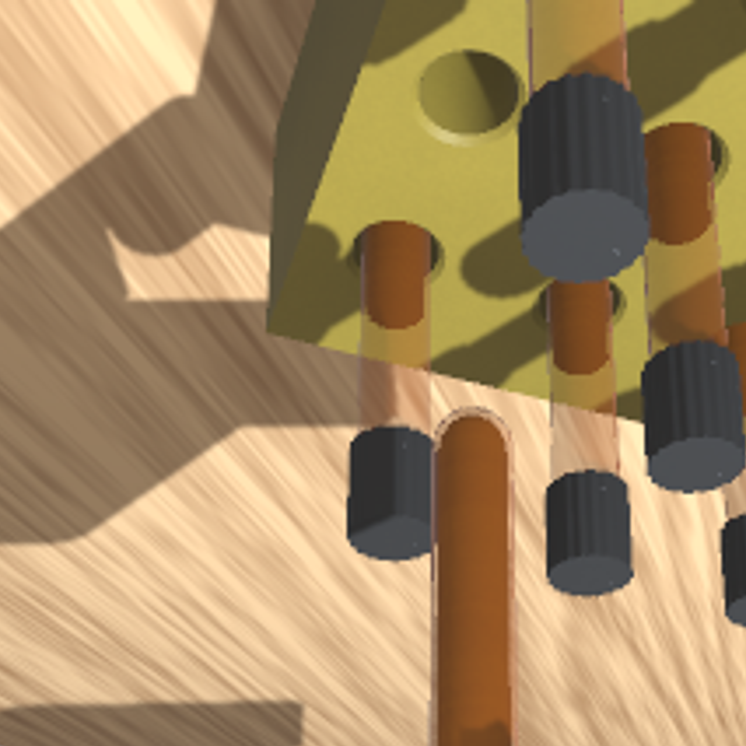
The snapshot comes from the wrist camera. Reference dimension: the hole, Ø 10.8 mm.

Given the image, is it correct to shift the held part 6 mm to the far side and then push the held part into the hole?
No. That move goes the wrong way. Move the held part 6 mm to the near side. Then push it straight in.
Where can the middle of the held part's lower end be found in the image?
[472, 414]
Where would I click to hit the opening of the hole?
[468, 100]
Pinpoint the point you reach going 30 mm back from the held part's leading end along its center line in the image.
[473, 682]
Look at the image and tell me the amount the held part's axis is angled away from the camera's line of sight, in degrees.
55 deg
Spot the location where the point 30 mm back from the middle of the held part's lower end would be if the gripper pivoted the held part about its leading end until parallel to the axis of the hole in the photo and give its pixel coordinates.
[475, 680]
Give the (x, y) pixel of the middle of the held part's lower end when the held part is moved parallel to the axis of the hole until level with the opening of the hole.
[469, 146]
